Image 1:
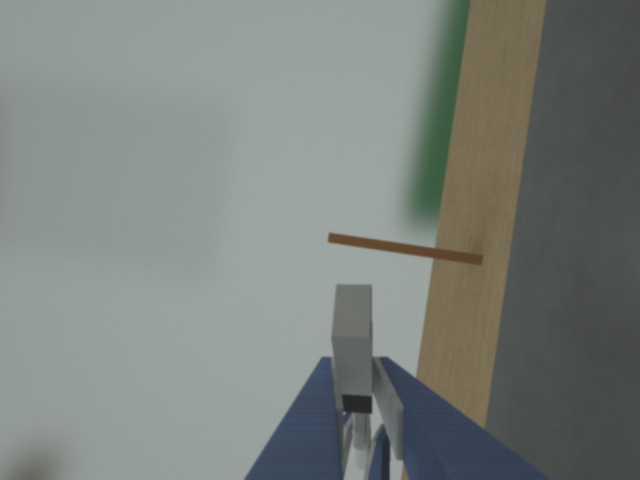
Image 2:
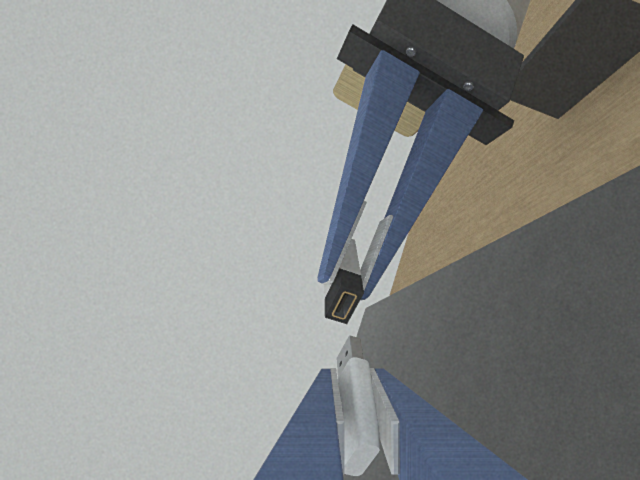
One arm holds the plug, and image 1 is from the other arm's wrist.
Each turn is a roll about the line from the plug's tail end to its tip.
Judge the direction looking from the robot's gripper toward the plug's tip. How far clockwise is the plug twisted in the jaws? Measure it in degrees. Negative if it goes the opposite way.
21
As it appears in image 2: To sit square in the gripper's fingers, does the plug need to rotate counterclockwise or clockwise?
Counterclockwise
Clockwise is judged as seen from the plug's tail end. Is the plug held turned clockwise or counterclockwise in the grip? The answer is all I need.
Clockwise
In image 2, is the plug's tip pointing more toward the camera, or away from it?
Away
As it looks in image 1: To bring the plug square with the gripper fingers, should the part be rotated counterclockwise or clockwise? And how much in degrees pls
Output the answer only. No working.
21 degrees clockwise
